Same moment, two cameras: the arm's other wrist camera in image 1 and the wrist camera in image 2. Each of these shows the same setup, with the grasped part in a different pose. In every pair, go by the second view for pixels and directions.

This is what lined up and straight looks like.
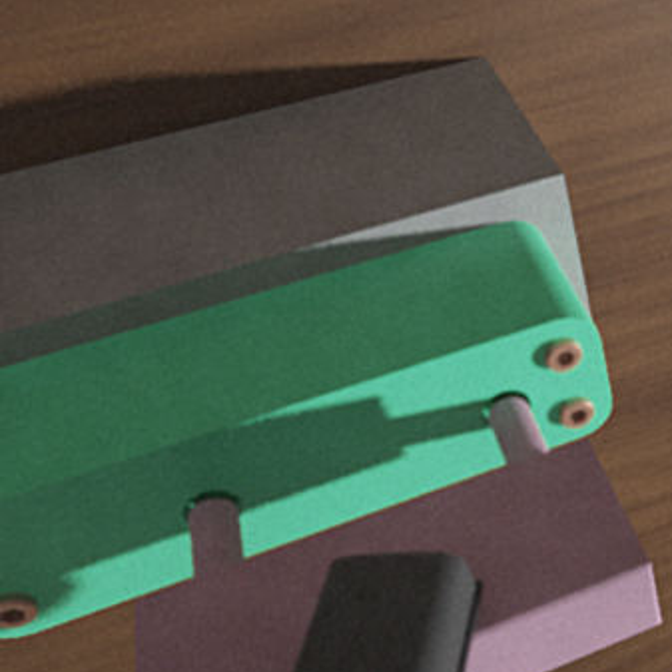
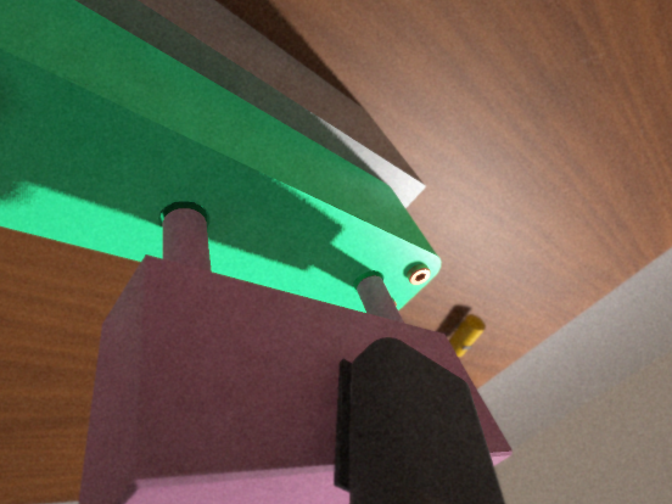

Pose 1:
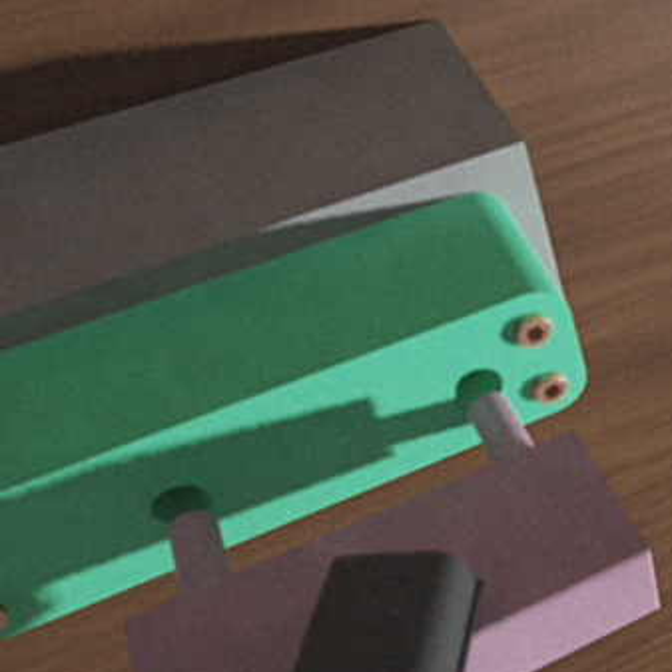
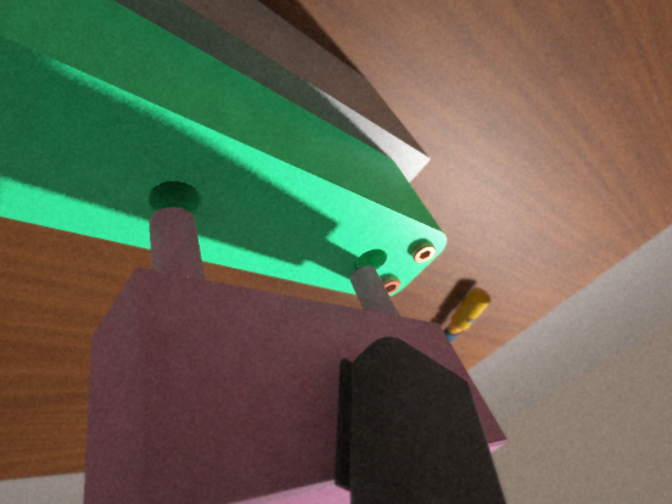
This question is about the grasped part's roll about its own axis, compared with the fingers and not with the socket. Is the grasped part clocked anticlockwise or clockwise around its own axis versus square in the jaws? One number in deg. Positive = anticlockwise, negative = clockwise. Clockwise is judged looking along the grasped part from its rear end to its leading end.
0
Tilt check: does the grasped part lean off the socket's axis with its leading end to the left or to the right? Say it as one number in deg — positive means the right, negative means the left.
-2
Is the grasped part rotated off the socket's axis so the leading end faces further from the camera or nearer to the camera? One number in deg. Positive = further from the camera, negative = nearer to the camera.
-1
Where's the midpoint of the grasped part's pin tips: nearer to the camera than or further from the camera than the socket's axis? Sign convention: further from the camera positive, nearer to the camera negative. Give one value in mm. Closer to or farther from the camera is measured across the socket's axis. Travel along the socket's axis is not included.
2
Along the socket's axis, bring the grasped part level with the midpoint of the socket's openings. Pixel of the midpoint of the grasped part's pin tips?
(284, 247)

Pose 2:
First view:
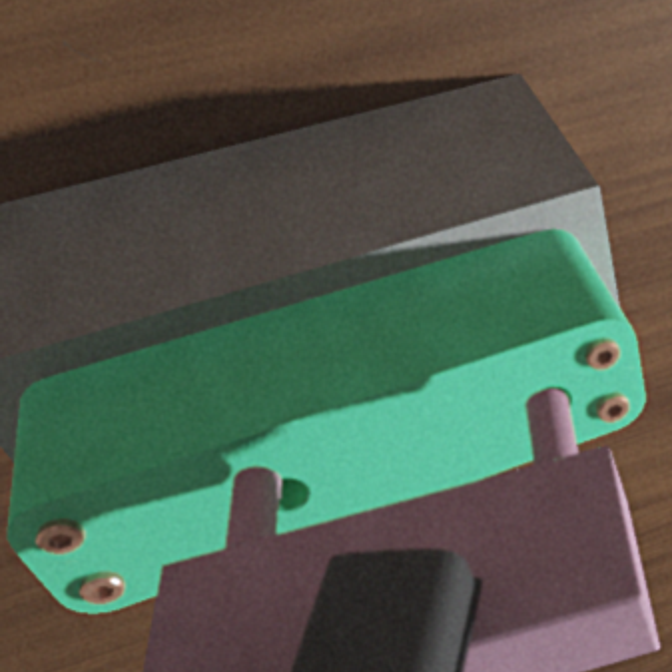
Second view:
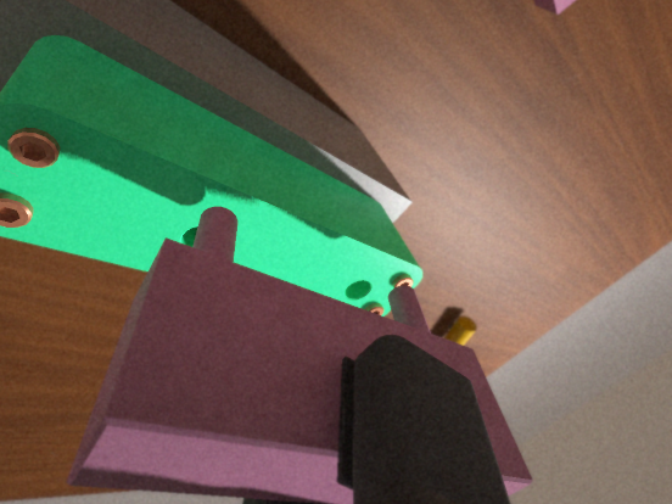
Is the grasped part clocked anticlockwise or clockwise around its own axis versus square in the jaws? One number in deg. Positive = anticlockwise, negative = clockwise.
4
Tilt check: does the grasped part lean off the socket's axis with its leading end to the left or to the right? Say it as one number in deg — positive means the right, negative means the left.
9
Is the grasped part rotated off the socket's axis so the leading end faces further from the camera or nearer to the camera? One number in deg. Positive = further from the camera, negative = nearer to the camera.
6
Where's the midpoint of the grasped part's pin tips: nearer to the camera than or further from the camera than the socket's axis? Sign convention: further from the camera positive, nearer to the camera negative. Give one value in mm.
-7
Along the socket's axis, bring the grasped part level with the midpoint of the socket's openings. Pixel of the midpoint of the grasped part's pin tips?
(312, 236)

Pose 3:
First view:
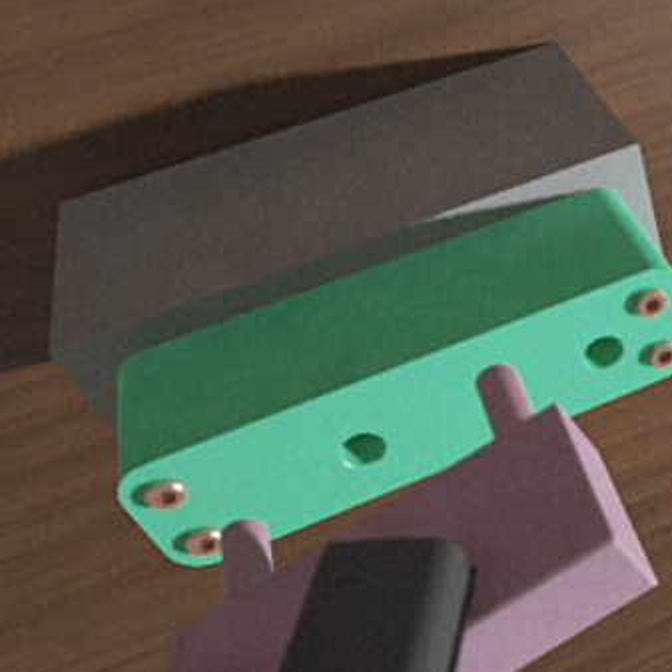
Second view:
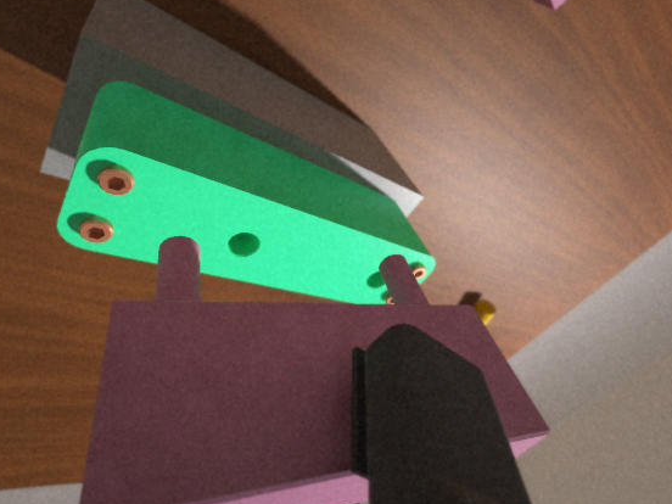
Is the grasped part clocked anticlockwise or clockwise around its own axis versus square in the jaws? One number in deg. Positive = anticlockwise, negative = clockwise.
19
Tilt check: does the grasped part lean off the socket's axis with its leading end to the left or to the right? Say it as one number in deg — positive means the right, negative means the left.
2
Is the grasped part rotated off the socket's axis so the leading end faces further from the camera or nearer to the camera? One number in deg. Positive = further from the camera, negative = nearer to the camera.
0
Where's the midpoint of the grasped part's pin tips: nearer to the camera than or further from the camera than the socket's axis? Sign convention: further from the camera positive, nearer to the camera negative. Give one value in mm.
-20
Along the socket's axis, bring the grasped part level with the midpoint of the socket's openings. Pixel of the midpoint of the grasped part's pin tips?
(282, 207)
